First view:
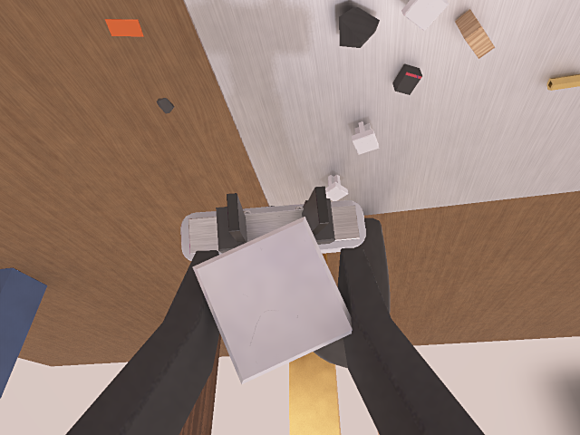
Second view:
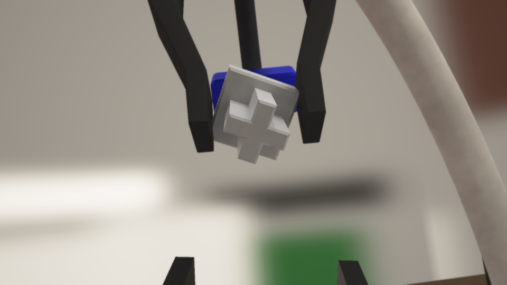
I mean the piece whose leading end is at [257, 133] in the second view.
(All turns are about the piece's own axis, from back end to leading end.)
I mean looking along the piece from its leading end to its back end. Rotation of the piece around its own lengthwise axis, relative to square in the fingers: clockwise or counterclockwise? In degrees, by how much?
23 deg clockwise
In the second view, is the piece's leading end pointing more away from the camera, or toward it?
toward
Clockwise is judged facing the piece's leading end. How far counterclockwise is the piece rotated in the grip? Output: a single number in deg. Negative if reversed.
-23
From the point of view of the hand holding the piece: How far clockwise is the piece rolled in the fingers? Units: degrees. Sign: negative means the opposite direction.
-23
